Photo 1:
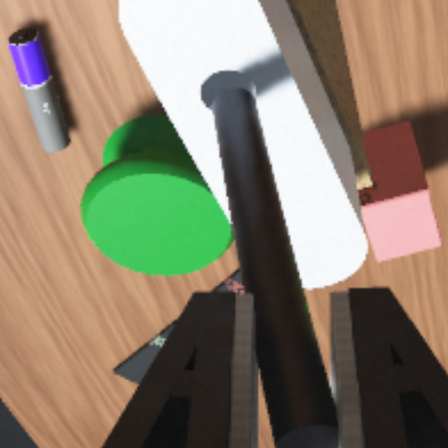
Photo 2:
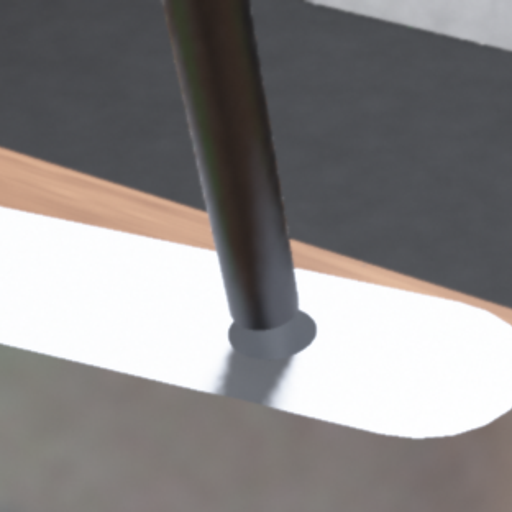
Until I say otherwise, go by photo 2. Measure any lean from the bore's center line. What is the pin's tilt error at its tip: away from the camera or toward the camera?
The tip is off by 6° away from the camera.

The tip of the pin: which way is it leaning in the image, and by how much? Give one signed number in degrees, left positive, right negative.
-4°

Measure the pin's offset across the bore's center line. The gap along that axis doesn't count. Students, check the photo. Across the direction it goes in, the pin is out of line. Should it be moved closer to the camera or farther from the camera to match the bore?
Farther

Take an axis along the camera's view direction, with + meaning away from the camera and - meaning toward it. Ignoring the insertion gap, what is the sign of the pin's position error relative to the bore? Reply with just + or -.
-

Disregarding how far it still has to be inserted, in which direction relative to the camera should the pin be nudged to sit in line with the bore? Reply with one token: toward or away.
away
